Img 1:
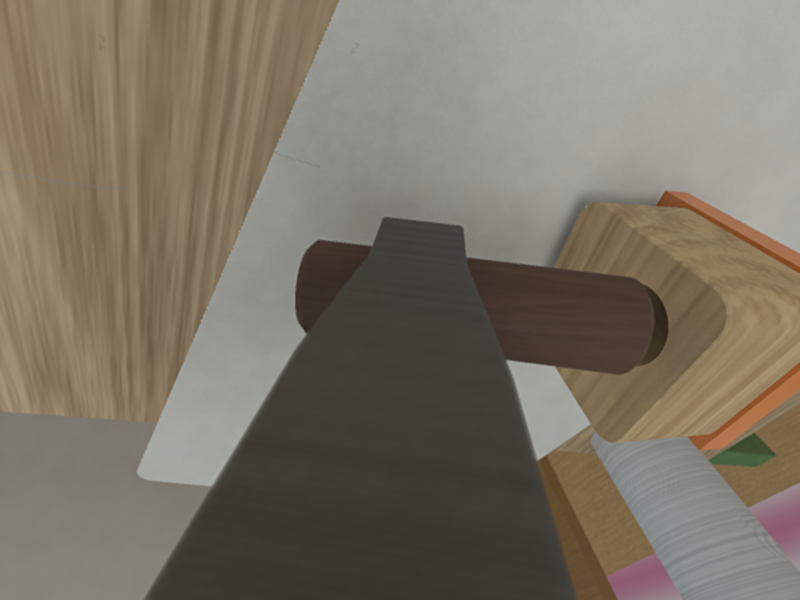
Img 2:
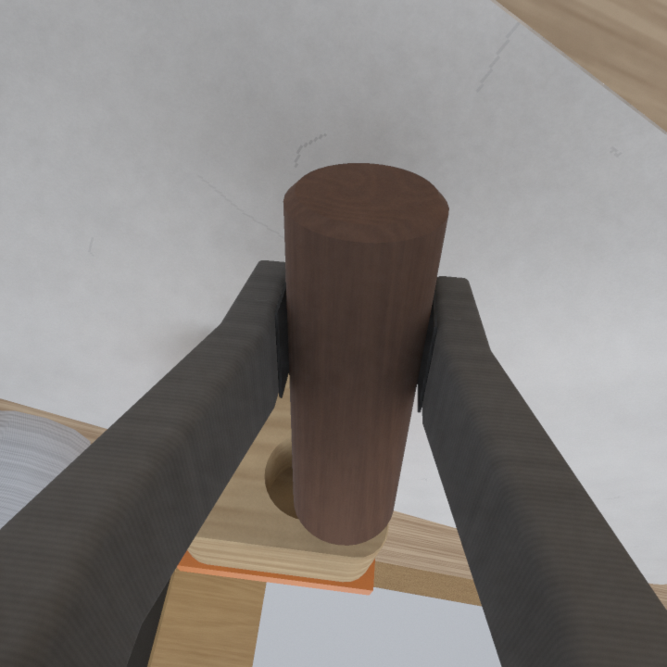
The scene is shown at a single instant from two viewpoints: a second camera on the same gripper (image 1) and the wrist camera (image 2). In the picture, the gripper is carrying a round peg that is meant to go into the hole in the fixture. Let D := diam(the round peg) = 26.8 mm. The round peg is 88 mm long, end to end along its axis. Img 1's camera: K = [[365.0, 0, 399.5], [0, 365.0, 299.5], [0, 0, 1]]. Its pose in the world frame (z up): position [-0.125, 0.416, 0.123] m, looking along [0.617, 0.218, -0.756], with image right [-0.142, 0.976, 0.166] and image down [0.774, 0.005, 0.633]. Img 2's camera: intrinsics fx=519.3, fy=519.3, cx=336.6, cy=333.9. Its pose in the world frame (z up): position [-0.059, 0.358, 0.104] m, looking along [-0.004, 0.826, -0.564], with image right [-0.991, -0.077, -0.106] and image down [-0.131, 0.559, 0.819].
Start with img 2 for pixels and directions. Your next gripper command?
Tilt the round peg's back end 5° to the right and 16° toward the viewer, pivoting on its tip. Shift the round peg 11.0 mm to the left and 11.1 mm away from the viewer. Then push it straight in.
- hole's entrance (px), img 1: [628, 323]
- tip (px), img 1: [626, 326]
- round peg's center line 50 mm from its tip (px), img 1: [443, 303]
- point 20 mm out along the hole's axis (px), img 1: [575, 324]
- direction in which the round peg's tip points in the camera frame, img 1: [0.99, 0.12, -0.04]
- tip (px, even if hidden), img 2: [343, 501]
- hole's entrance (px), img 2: [309, 474]
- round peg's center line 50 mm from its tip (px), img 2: [353, 365]
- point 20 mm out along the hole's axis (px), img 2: [312, 450]
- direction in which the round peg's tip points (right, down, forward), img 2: [-0.03, 0.77, 0.64]
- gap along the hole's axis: 16.4 mm
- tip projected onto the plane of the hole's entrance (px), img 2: [338, 518]
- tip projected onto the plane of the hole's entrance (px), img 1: [675, 325]

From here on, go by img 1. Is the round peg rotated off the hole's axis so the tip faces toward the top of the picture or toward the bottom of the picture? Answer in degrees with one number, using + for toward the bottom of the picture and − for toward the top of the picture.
8

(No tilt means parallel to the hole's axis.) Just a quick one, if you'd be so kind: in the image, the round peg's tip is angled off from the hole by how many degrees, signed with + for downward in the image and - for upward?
+8°

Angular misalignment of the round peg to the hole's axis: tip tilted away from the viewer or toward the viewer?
toward

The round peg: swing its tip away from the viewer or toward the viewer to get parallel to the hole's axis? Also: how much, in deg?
away, 14°
